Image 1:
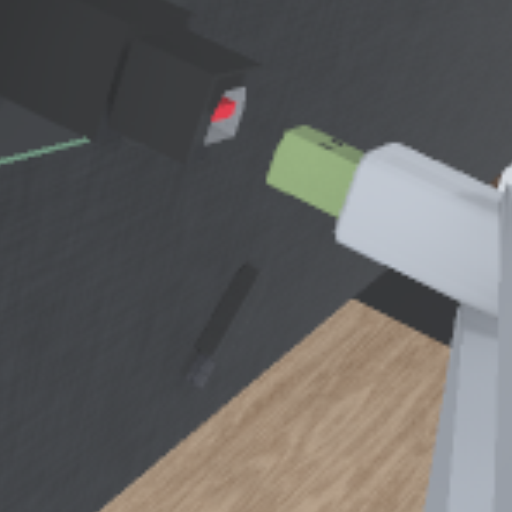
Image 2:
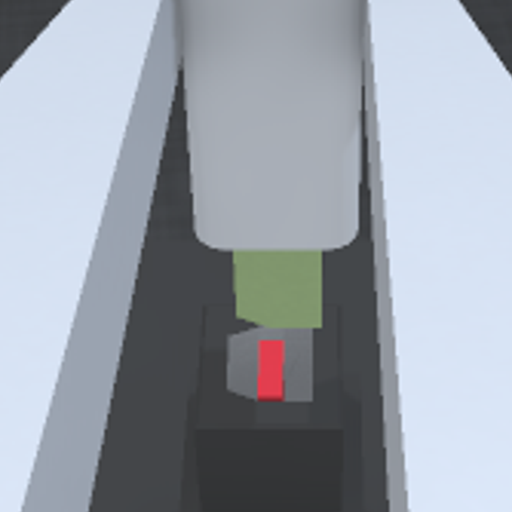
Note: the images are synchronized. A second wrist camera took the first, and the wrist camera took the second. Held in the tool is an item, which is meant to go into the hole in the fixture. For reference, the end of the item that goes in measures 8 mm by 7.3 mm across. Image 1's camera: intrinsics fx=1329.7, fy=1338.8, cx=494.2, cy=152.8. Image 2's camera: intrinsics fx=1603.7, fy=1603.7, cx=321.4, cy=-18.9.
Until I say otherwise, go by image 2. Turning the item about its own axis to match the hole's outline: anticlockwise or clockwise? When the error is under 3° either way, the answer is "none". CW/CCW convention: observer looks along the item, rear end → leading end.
none
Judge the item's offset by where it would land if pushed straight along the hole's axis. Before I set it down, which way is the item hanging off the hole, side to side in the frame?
Right
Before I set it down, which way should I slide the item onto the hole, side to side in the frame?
Left
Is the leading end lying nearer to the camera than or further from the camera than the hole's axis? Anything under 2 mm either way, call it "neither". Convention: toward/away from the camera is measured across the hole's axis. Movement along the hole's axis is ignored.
neither
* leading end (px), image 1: (286, 151)
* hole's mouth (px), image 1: (227, 115)
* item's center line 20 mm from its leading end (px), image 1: (416, 214)
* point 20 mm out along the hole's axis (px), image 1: (354, 176)
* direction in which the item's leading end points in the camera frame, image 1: [-0.89, -0.41, 0.22]
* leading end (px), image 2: (280, 292)
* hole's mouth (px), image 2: (270, 362)
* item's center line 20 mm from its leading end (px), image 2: (276, 126)
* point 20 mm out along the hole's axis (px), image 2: (265, 210)
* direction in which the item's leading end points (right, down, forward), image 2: [0.00, 0.78, 0.63]
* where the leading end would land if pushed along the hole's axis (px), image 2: (282, 364)
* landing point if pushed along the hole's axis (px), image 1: (224, 122)
